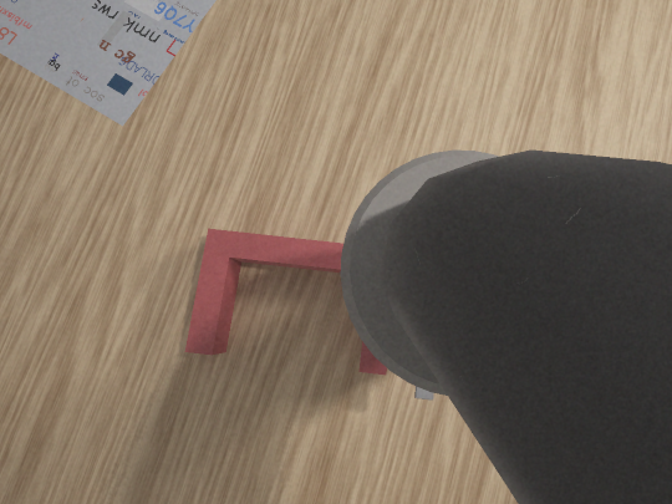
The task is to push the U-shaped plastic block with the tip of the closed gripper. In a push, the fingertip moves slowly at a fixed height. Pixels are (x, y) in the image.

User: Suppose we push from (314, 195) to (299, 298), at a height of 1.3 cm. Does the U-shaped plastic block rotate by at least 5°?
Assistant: No.
